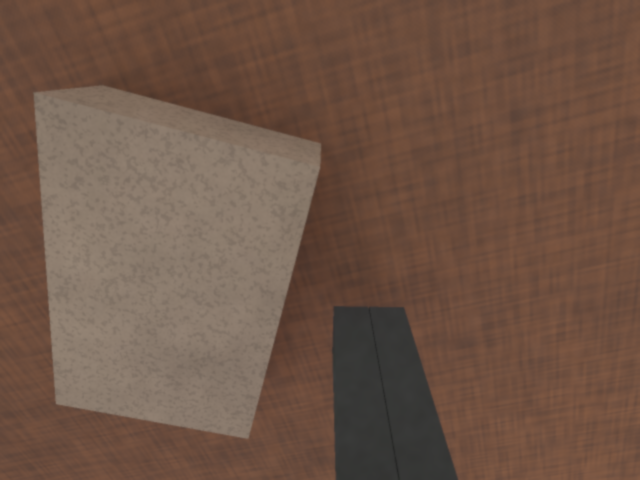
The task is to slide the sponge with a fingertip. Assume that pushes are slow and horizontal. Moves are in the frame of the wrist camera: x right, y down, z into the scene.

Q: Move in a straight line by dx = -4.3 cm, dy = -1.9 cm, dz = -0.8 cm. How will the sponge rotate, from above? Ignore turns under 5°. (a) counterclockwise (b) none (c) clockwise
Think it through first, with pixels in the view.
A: The push goes from (366, 327) to (225, 271).
In the view, it goes mostly left.
The center of mass is at (182, 279). Projected to the push's height, it's at (179, 284).
The push's line passes above the center of mass.
Pushing left, above the center of mass, turns it counterclockwise.
Answer: a
